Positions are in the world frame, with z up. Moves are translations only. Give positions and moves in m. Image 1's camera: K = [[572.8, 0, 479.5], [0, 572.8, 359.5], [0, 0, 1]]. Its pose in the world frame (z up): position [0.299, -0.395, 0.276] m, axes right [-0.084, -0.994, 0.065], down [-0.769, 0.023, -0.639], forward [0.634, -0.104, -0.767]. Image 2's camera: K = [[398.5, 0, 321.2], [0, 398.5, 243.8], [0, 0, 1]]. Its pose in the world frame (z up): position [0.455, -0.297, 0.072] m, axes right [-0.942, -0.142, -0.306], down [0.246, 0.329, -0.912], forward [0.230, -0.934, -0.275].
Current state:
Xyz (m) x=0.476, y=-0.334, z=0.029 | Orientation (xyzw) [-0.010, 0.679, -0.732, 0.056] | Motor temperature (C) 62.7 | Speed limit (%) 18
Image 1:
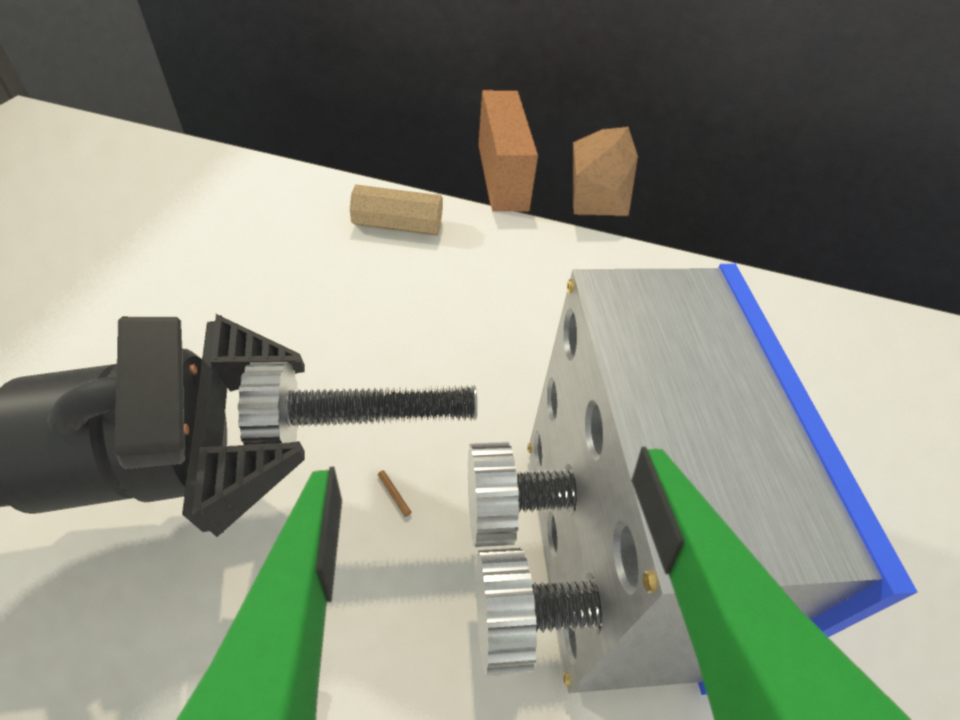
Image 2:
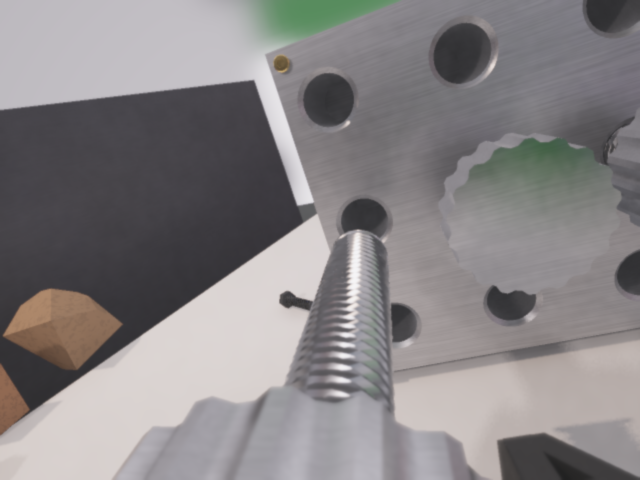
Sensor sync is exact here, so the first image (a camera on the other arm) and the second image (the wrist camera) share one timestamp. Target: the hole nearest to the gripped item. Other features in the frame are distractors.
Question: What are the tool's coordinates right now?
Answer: x=0.476, y=-0.334, z=0.029

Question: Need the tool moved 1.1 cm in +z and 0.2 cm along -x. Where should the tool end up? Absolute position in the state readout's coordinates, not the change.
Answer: x=0.474, y=-0.334, z=0.040
